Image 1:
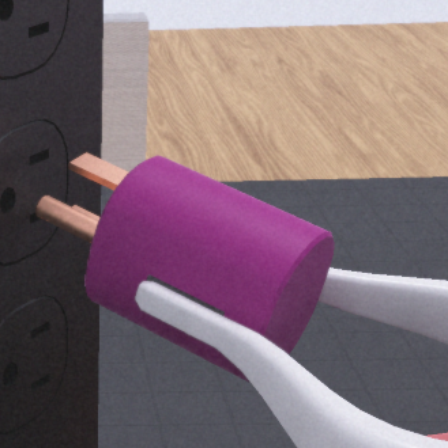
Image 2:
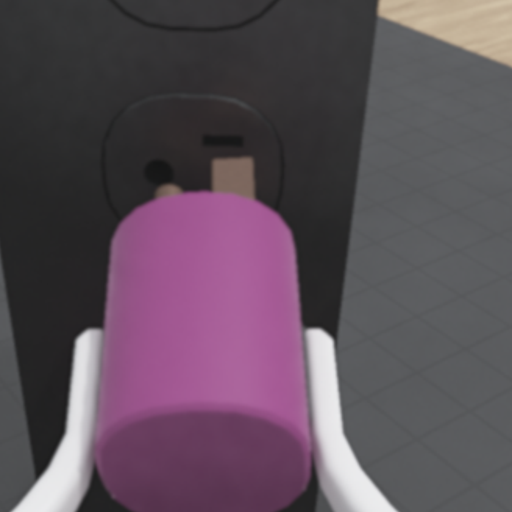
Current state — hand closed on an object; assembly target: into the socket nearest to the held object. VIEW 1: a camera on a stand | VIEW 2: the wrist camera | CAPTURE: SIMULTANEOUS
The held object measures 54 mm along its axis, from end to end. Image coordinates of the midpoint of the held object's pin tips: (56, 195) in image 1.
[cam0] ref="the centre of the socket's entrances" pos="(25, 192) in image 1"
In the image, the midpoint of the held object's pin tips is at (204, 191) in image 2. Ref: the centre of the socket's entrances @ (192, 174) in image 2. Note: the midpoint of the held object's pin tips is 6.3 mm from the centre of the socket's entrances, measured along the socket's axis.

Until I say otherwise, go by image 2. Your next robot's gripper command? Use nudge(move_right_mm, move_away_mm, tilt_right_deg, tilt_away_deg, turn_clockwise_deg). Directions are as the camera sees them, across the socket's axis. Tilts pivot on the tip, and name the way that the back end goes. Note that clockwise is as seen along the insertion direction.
nudge(-2.3, 0.3, -4, -15, 4)
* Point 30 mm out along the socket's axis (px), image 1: (151, 219)
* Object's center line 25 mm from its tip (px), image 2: (204, 305)
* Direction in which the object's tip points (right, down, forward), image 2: [0.00, -0.81, 0.59]
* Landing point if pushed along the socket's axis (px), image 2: (206, 174)
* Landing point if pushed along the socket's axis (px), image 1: (31, 189)
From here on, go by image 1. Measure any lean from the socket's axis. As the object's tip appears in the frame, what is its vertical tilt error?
Tip tilted up
